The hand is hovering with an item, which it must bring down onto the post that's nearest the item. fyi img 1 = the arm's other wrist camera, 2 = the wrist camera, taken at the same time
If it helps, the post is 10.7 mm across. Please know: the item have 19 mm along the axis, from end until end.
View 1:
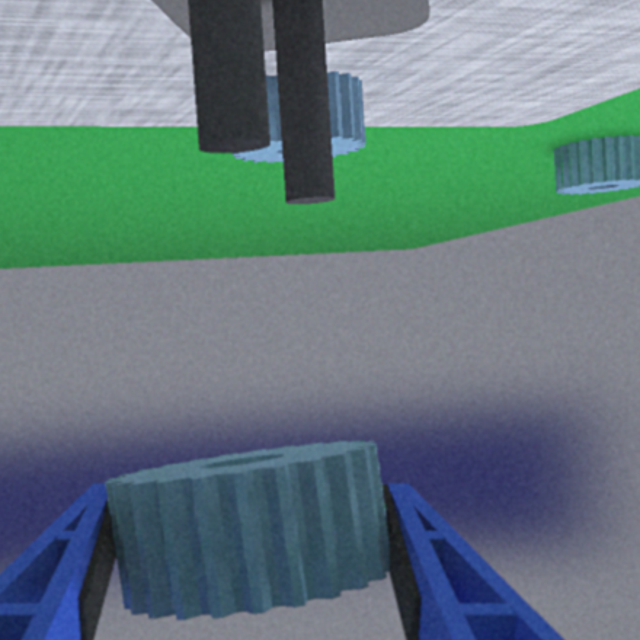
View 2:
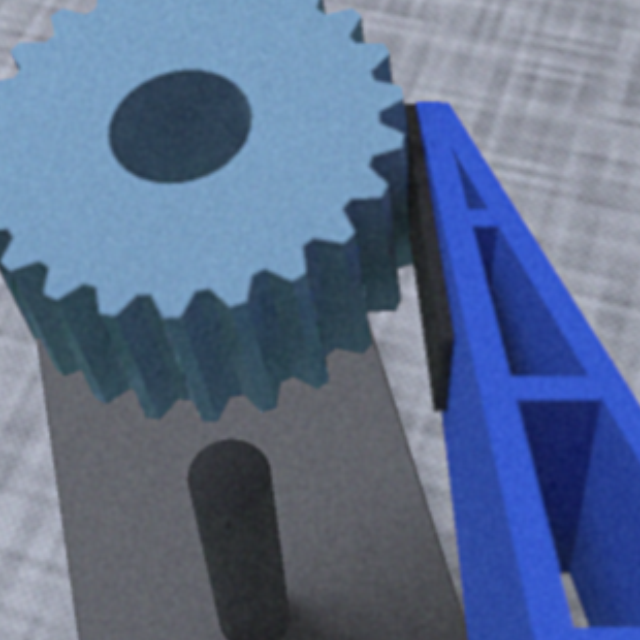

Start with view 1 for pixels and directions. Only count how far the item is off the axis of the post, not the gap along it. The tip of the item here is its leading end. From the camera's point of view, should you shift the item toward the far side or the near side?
The near side
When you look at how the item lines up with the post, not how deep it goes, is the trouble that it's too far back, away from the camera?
Yes
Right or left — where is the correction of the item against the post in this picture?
Right
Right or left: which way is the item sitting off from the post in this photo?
left
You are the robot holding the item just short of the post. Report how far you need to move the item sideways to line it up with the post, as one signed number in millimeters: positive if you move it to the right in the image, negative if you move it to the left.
+2.4 mm
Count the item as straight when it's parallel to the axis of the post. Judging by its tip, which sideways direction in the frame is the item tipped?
Left
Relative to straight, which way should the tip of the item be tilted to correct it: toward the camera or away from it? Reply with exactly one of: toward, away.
toward
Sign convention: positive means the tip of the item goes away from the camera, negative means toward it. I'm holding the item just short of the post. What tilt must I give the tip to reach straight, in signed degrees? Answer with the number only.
-3
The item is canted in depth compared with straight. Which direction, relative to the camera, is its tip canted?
Away from the camera
